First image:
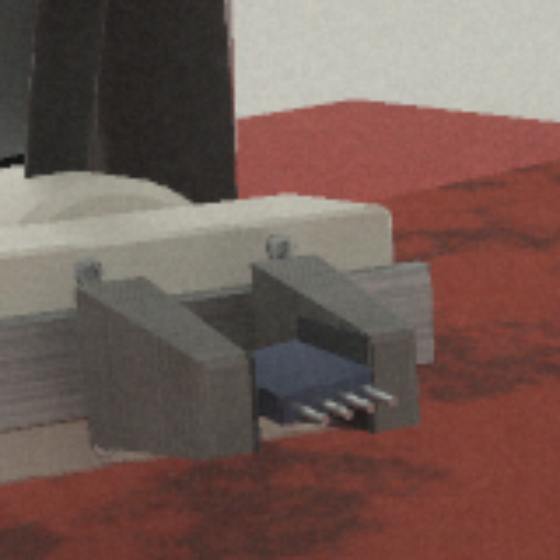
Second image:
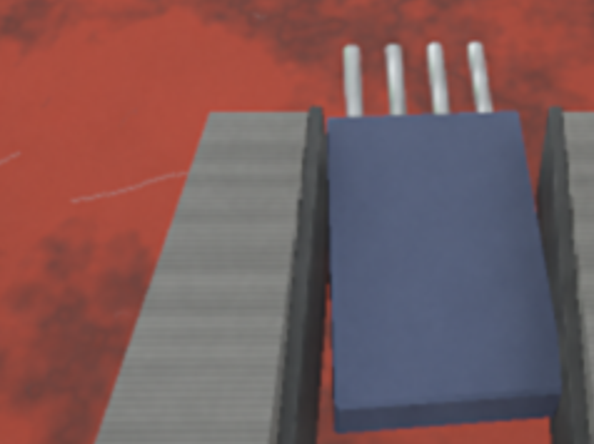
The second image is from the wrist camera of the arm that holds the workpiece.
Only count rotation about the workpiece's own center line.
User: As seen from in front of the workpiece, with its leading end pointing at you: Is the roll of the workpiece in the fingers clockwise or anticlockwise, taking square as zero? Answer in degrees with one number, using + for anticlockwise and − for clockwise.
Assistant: 4.6
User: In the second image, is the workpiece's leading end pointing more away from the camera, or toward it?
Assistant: Away
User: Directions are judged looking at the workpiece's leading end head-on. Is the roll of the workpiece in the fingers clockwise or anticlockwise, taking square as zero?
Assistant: Anticlockwise
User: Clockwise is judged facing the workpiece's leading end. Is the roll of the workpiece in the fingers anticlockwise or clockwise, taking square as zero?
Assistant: Anticlockwise
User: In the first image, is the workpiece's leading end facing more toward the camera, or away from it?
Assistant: Toward
